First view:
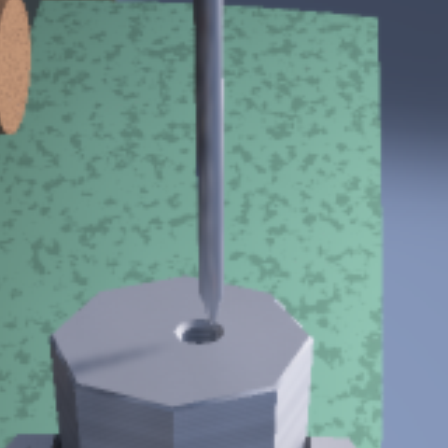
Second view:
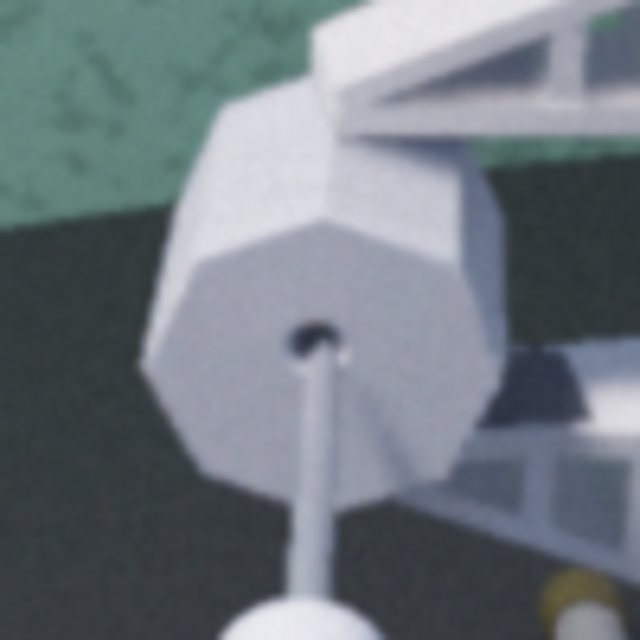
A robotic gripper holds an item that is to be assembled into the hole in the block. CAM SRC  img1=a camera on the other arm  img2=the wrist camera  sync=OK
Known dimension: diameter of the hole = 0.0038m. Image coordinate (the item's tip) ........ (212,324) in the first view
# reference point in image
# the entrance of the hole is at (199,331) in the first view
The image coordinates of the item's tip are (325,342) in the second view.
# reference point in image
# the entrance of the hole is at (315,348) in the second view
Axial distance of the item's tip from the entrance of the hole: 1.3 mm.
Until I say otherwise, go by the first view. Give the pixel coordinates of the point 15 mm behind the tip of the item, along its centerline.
(210,184)
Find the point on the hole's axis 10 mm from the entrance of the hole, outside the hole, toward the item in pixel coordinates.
(199,241)
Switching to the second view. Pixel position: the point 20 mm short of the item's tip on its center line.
(315,496)
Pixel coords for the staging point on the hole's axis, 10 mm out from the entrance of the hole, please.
(308,419)
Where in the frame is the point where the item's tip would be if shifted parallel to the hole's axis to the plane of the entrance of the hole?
(326,334)
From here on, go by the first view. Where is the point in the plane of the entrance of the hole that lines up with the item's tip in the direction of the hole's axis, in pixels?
(212,335)
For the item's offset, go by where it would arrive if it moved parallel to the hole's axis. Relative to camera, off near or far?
Near
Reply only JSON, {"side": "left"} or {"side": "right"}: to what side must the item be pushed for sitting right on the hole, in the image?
{"side": "left"}
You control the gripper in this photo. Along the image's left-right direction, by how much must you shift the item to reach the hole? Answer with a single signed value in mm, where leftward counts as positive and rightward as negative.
+1 mm
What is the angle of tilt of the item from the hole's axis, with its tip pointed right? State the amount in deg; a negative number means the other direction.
1
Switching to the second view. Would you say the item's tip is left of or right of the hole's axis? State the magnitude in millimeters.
1 mm right
